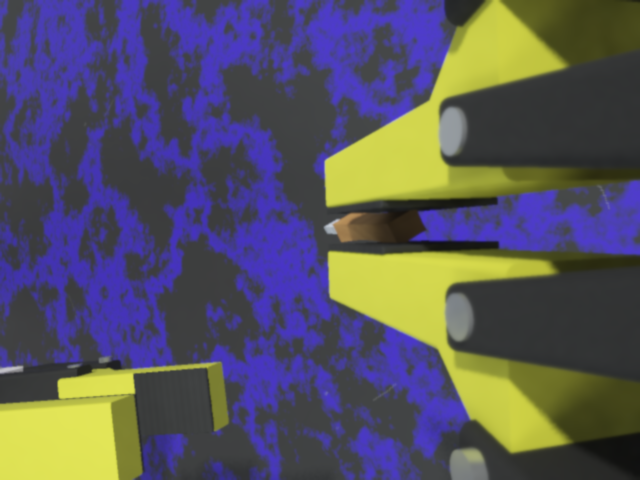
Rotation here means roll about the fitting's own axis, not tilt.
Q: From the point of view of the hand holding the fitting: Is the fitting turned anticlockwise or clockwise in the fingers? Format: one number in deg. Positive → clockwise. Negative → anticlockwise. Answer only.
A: -27
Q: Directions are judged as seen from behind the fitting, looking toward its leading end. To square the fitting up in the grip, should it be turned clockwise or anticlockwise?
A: clockwise
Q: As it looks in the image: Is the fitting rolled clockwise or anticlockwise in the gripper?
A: anticlockwise
